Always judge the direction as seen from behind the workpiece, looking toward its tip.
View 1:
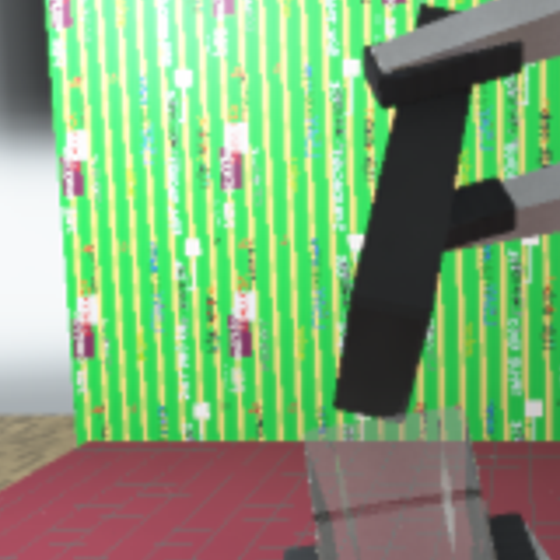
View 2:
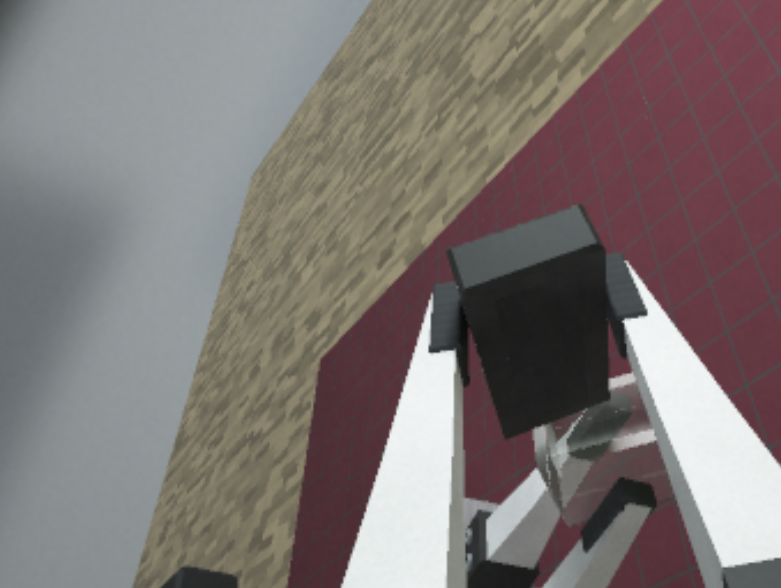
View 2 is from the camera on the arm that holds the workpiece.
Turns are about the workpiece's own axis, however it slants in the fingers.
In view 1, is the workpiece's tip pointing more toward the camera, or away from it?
toward

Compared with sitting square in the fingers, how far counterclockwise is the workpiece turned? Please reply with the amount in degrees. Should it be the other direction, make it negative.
11
